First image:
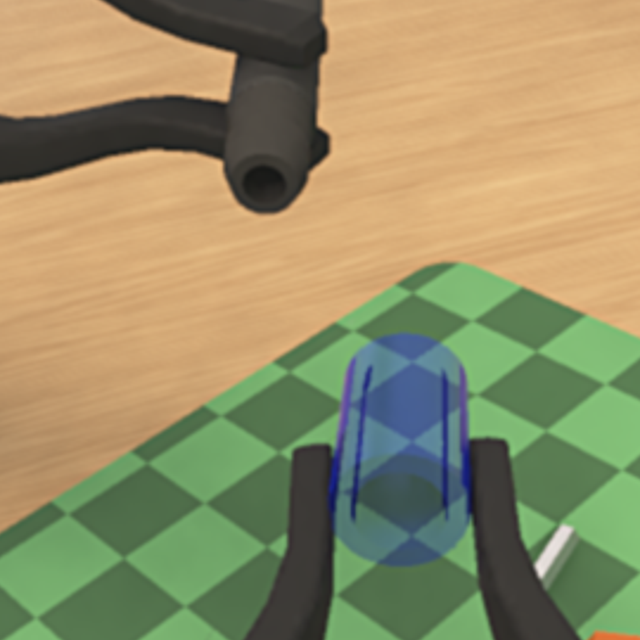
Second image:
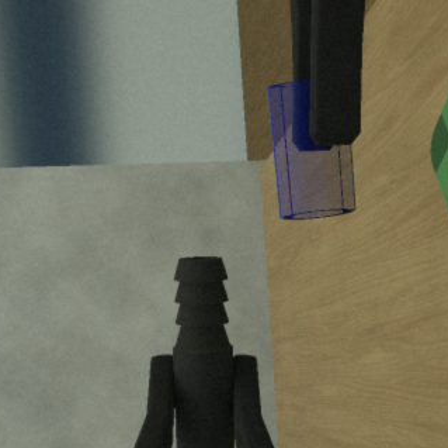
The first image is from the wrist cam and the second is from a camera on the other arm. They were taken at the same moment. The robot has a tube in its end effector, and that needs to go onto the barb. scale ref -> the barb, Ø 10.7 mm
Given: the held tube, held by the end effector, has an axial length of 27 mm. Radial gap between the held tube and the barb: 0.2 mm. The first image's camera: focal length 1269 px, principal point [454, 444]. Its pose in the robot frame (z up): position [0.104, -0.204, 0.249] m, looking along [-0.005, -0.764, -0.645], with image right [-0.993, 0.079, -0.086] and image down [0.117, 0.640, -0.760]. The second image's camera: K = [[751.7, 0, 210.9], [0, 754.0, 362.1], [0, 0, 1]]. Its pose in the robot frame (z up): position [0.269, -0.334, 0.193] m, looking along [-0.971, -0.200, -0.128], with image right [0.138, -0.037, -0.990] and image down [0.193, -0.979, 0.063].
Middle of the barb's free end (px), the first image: [264, 184]
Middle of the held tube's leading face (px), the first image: [406, 386]
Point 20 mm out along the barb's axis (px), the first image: [254, 275]
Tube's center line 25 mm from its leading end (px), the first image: [399, 502]
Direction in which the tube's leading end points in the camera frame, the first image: [0.00, -0.57, 0.82]
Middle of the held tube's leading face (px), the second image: [317, 214]
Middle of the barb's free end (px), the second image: [200, 258]
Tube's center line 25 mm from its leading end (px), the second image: [307, 91]
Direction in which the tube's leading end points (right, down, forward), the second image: [0.12, 0.95, 0.28]
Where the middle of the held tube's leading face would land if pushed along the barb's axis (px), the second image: [317, 248]
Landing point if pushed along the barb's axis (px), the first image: [404, 353]
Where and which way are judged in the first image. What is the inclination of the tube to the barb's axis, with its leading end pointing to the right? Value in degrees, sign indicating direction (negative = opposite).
+3.6
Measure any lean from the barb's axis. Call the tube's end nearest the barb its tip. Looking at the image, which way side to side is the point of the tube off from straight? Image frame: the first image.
Right
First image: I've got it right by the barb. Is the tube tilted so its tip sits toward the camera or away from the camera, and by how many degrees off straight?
Tip away from the camera, 5.5°
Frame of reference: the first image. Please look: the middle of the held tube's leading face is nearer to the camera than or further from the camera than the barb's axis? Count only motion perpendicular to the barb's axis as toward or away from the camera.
Further
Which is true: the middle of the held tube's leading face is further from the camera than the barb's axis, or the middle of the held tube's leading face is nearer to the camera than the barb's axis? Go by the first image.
Further
